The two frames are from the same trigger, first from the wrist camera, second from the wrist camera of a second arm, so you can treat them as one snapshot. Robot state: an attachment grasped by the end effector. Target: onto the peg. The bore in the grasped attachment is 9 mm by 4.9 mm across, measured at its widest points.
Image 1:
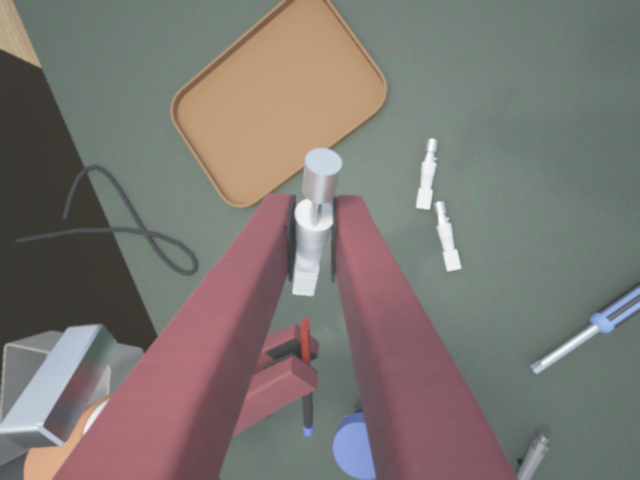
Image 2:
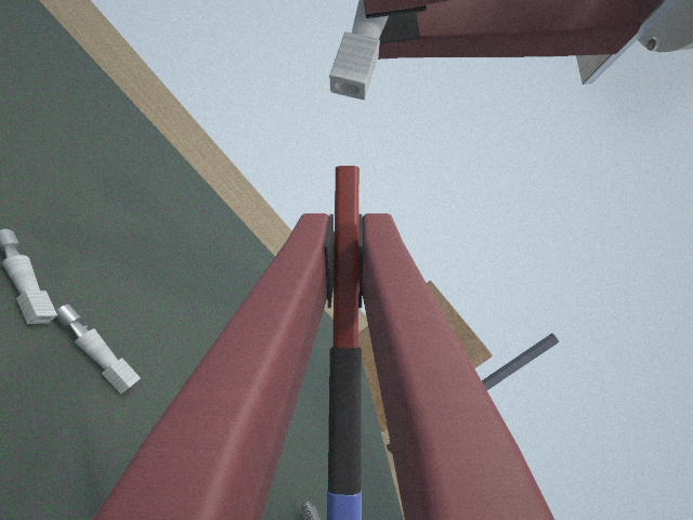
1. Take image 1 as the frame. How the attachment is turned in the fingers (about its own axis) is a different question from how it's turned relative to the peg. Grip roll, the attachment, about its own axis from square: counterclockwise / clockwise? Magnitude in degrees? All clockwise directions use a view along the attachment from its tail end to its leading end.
clockwise, 1°
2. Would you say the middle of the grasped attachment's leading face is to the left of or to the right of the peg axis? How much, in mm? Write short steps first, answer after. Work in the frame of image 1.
Leading end at (304, 281), peg at (305, 324)
Gap along the axis ≈ 29.6 mm
Pushed straight on, it lands at (305, 324)
Its miss has a component of 0.1 px left
Scale that way ≈ 2.03 px/mm
Offset = 0.1 / 2.03 = 0.0 mm
=> 0.0 mm
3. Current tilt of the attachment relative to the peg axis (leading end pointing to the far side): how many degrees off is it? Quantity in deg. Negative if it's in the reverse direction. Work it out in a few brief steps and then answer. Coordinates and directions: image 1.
If it were straight, the attachment would be seen about 45° from end-on
It's seen about 29° from end-on
Its tail end leans 45 - 29 = 16° to the near side, so its leading end points to the far side
=> 16
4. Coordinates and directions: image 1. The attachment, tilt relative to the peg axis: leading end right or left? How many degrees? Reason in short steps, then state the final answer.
Leading end at (304, 281)
50 mm back along its center line: (316, 206)
If it were straight, that would be at (301, 180)
The difference has a component of 13.7 px right
At about 2.97 px/mm, that's 13.7 / 2.97 = 4.6 mm
Its tail end leans asin(4.6 / 50) = 5° that way, so its leading end points left
=> left, 5°
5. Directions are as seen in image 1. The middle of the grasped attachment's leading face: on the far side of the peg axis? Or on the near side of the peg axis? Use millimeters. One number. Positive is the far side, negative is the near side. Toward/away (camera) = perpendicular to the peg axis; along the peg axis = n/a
0.2
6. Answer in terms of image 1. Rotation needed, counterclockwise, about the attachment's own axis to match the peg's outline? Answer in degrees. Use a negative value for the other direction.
0
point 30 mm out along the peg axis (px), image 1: (304, 281)
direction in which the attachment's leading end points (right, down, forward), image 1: [-0.11, 0.58, 0.80]
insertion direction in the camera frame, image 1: [-0.01, 0.78, 0.62]
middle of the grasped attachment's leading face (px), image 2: (347, 88)
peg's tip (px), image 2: (347, 168)
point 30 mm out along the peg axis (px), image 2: (347, 87)
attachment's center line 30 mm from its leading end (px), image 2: (369, 22)
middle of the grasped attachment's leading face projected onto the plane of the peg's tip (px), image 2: (346, 168)
